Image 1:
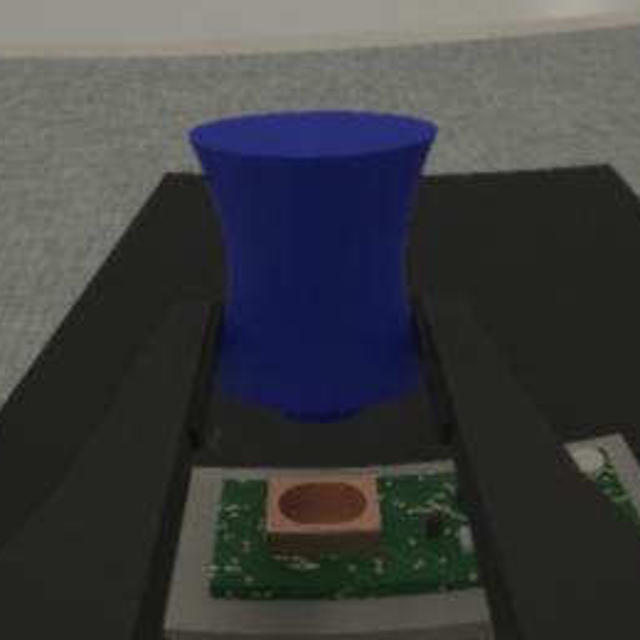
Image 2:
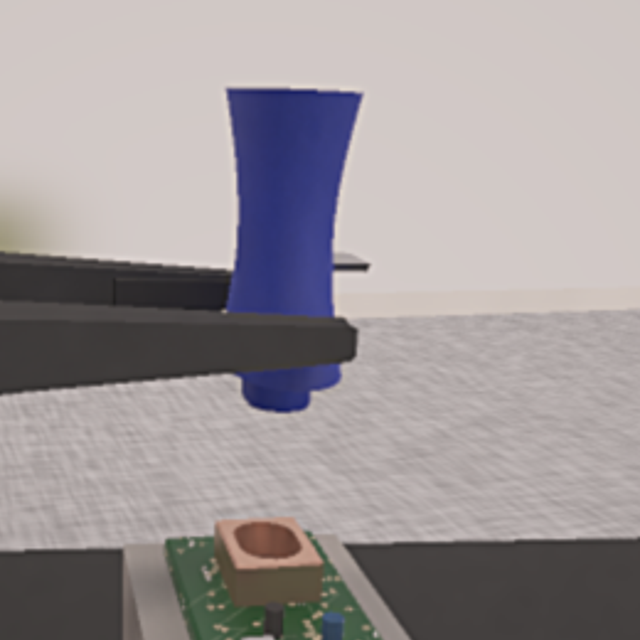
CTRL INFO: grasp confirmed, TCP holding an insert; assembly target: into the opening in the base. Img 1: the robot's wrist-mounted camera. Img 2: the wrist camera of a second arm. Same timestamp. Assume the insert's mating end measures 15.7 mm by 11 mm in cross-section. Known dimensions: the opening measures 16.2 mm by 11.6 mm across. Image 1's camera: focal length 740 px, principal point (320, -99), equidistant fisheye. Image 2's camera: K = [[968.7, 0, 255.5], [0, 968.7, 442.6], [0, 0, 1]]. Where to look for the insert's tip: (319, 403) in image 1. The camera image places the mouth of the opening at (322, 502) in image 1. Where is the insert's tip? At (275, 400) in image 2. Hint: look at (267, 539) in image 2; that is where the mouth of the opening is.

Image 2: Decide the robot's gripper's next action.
It's lined up and straight, so push it straight in.
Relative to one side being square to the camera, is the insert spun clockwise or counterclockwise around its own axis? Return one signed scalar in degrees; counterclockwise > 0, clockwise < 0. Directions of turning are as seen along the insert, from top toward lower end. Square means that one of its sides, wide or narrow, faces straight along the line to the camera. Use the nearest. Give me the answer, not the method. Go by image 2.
+15
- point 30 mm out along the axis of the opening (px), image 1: (319, 388)
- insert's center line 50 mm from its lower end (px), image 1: (312, 134)
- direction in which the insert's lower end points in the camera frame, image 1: [0.02, 1.00, 0.02]
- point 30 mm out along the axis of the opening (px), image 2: (276, 380)
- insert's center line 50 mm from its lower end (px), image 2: (292, 93)
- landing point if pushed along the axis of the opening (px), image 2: (267, 539)
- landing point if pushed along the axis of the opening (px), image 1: (322, 502)
